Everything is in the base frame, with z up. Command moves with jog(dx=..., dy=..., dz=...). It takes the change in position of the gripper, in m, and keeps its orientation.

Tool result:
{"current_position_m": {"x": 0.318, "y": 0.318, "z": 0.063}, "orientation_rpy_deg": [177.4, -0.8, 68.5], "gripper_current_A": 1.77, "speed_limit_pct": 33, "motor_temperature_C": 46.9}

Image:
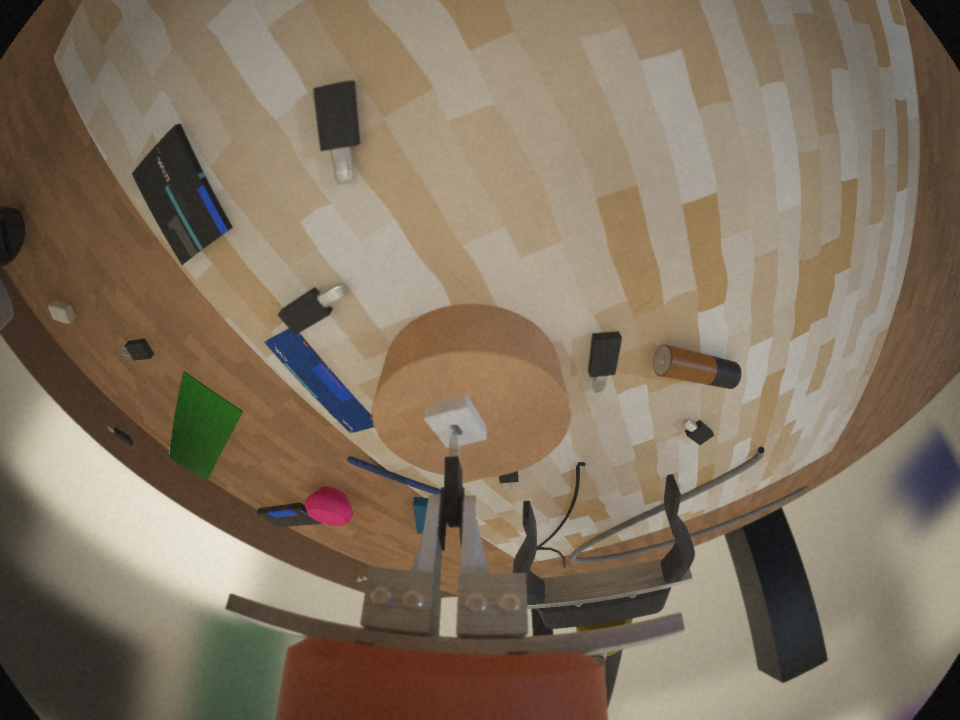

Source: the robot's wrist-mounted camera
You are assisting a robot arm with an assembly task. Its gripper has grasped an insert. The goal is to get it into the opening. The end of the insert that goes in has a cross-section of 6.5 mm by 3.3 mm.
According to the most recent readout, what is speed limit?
33%
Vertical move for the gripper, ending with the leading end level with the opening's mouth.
jog(dx=0.000, dy=0.000, dz=-0.001)
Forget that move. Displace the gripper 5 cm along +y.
jog(dx=0.000, dy=0.050, dz=0.000)
